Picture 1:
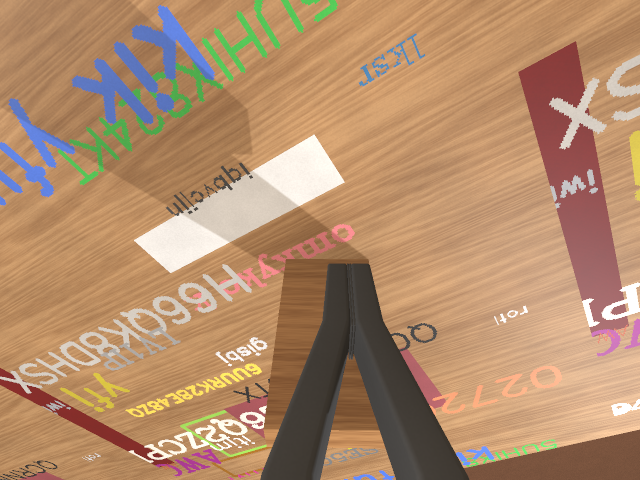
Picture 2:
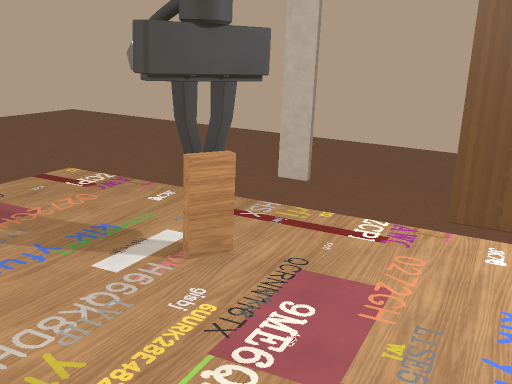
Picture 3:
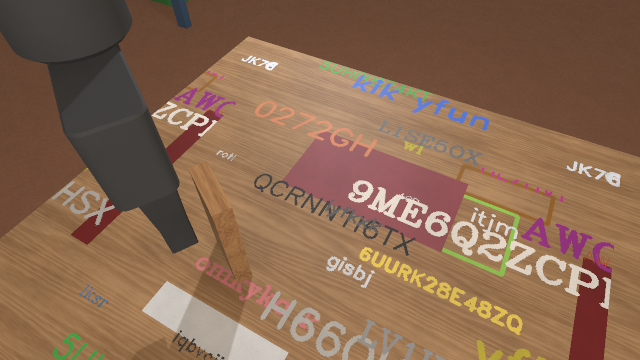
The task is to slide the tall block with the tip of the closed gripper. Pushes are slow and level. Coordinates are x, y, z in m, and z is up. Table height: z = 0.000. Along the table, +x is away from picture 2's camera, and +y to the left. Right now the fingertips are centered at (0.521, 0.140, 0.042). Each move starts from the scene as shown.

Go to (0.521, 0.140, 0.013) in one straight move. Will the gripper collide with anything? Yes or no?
No

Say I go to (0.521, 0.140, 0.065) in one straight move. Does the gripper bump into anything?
No
